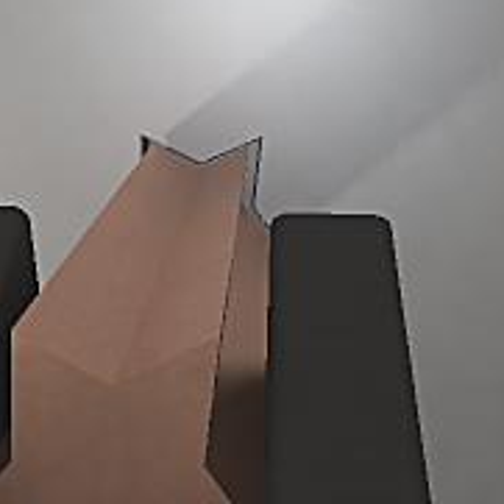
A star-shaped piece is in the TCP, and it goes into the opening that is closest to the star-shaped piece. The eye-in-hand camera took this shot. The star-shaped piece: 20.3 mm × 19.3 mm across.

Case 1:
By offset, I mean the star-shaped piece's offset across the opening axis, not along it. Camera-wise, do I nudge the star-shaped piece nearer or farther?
farther
